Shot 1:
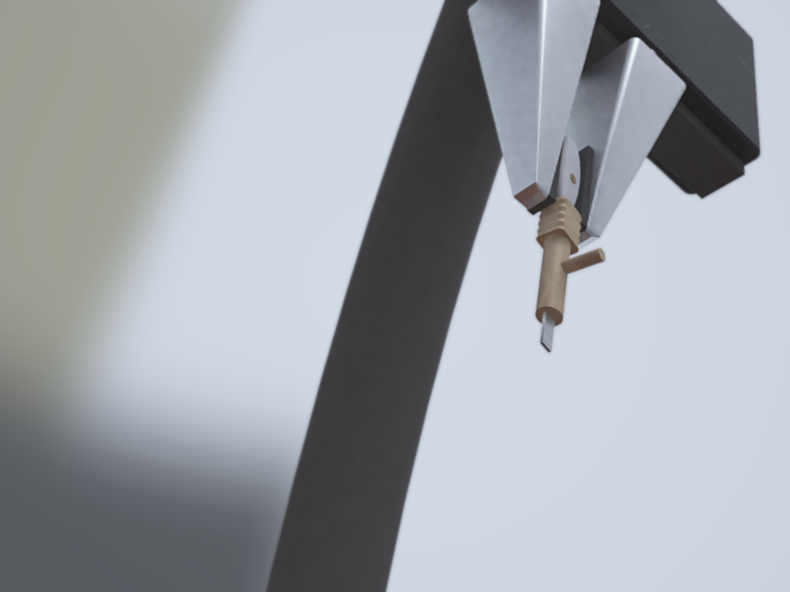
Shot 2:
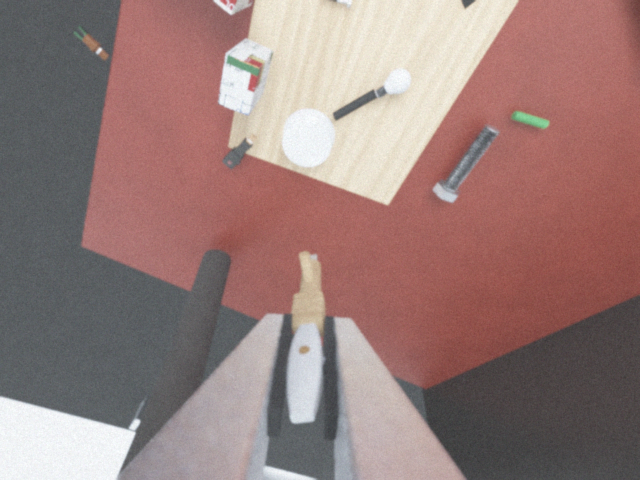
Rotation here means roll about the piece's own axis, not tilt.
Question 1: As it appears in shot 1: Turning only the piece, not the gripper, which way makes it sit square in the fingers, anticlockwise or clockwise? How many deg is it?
anticlockwise, 12.3°

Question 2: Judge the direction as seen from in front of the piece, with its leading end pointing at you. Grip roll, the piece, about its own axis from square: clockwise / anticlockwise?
clockwise

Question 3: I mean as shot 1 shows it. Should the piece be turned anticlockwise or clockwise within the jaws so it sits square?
anticlockwise

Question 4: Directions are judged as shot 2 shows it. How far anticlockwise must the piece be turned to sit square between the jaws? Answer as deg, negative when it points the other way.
-12.3
